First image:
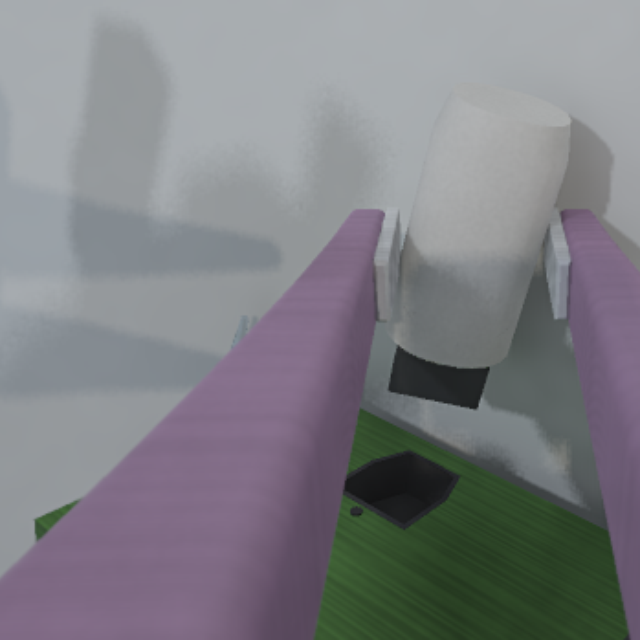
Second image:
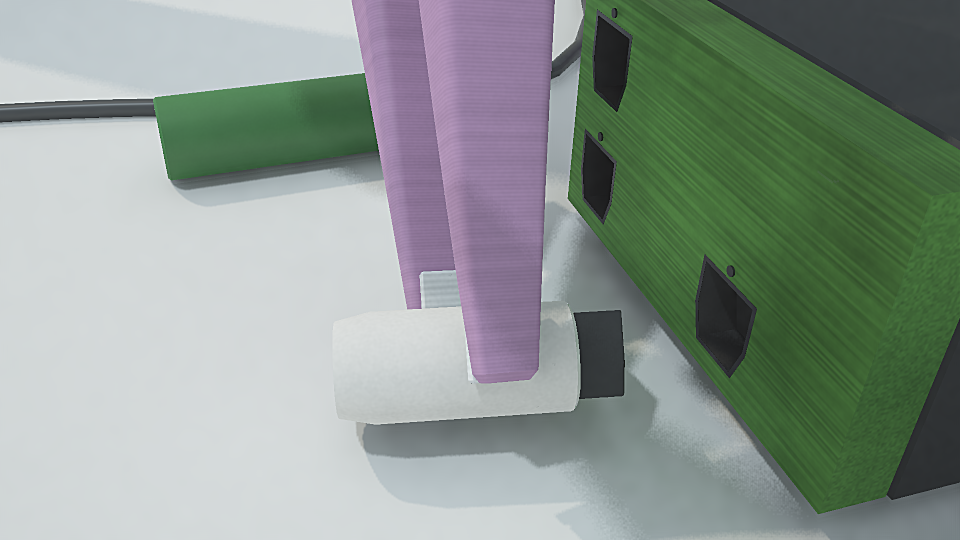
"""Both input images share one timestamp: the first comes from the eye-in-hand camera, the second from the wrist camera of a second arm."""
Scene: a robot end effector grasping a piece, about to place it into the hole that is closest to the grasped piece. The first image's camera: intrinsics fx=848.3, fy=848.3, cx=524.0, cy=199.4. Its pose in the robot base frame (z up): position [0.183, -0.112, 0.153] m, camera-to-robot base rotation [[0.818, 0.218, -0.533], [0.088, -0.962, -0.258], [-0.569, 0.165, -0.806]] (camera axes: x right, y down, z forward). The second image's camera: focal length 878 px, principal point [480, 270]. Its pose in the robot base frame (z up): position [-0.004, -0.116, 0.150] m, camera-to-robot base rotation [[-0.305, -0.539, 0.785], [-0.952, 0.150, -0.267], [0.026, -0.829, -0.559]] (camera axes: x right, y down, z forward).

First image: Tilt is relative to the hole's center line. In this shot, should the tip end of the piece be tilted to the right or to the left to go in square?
It should be tilted to the right.
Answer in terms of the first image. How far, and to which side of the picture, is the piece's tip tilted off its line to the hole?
10° to the left
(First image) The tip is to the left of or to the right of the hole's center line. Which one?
right
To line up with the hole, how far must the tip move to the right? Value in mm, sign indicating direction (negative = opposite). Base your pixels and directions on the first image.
-4.4
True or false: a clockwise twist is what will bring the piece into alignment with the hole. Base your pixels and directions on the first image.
True
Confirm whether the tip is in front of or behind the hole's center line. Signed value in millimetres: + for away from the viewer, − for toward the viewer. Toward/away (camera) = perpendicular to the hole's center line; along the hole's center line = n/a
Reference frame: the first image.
2.4
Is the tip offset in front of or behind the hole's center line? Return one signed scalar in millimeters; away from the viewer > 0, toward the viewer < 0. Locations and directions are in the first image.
2.4
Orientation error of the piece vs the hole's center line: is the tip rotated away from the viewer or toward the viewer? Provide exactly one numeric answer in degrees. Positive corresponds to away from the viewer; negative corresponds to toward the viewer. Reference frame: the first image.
6
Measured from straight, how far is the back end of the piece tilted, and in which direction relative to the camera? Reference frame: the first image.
6°, toward the camera
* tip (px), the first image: [434, 375]
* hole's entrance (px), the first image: [401, 484]
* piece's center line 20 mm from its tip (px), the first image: [464, 270]
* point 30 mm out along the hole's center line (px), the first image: [411, 319]
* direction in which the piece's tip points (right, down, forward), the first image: [-0.27, 0.90, 0.34]
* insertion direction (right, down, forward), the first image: [-0.09, 0.96, 0.26]
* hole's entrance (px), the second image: [720, 319]
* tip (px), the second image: [614, 352]
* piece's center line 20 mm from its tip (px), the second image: [501, 359]
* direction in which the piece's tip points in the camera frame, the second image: [1.00, -0.05, 0.08]
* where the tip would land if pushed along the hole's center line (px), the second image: [711, 334]
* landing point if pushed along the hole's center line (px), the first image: [427, 476]
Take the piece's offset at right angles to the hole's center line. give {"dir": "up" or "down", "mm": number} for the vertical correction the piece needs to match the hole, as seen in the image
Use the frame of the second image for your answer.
{"dir": "up", "mm": 2.2}
